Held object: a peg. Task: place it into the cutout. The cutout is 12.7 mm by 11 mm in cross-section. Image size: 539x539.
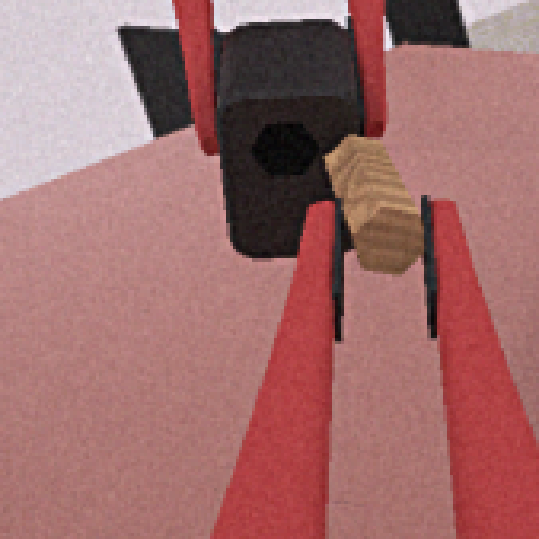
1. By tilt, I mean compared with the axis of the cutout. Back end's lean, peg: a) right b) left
a

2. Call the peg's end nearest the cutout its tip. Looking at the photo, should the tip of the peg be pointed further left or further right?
It should be pointed further right.
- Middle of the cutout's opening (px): [285, 150]

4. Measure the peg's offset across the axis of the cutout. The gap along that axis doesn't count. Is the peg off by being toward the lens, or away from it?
Away from the lens, 3.2 mm.

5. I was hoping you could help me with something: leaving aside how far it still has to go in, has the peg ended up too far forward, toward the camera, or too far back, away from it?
back
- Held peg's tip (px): [357, 165]
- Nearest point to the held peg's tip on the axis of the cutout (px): [285, 154]
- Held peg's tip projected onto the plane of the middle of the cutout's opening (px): [356, 161]

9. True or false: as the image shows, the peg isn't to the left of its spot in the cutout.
True

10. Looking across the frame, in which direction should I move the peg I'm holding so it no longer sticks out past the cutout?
To the left.

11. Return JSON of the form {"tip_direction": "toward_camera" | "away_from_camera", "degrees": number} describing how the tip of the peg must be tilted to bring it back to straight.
{"tip_direction": "toward_camera", "degrees": 9}

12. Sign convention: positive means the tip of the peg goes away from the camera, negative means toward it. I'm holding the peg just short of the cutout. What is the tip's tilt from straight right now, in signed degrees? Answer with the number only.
9
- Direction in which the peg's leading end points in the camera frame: [-0.19, -0.36, 0.91]

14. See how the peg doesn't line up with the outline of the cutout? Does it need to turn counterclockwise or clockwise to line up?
counterclockwise

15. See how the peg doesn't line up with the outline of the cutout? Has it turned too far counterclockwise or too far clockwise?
clockwise
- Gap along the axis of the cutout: 1.3 mm
